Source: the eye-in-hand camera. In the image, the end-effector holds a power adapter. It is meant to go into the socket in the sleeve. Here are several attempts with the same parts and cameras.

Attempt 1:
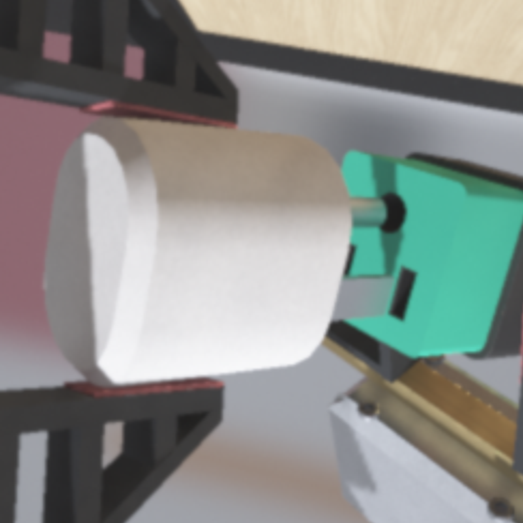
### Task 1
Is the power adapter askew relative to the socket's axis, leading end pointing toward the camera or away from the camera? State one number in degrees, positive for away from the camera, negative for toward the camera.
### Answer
-3

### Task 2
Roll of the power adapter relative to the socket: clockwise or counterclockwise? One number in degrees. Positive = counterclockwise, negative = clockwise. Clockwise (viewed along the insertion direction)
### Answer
-2

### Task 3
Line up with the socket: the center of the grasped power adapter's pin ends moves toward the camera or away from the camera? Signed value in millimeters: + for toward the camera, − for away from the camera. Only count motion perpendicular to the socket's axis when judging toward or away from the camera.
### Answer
0.4
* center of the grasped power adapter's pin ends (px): (367, 248)
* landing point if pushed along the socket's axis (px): (378, 248)

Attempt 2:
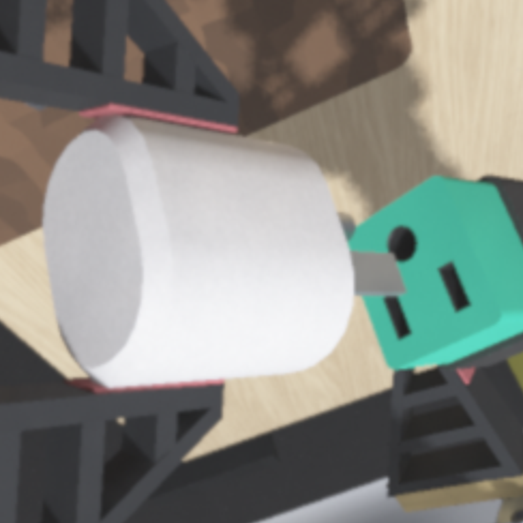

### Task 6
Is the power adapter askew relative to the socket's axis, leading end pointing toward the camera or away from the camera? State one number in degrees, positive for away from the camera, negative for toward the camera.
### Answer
-1

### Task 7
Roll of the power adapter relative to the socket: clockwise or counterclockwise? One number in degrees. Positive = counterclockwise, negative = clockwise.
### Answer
-1

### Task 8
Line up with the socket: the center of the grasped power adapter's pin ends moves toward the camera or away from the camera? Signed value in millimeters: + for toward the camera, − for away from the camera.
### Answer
-1.4
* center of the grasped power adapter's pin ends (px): (357, 260)
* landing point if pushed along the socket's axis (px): (420, 262)

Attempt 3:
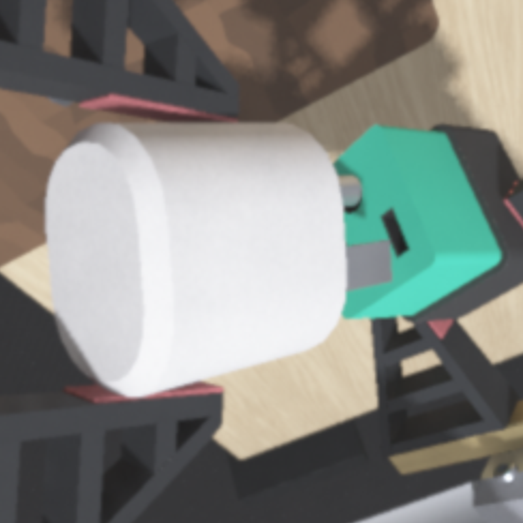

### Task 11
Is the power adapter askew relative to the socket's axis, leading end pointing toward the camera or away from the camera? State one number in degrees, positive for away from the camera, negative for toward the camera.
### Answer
7

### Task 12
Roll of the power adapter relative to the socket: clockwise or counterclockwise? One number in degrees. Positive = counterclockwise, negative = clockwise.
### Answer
-29

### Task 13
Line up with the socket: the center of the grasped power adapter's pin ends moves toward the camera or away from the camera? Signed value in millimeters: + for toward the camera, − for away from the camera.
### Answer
-8.7
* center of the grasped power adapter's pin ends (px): (354, 227)
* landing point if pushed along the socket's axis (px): (397, 227)

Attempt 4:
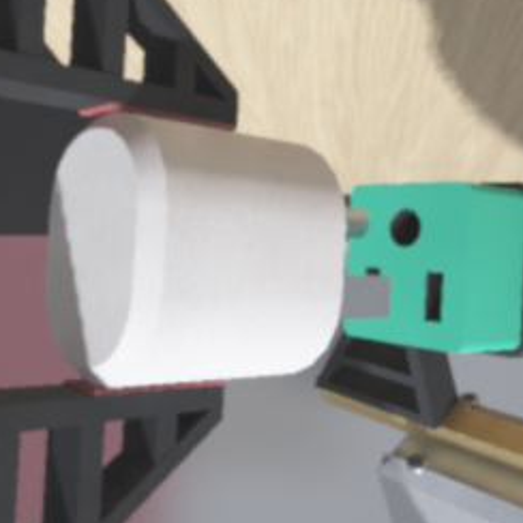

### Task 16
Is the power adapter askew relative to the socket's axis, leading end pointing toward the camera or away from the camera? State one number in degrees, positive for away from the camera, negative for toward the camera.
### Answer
0

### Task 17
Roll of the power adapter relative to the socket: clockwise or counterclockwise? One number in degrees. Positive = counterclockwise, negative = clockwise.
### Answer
0

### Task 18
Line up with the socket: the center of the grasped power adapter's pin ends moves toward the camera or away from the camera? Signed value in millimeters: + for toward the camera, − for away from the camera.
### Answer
0.0
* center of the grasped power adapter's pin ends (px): (357, 260)
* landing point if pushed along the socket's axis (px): (403, 263)
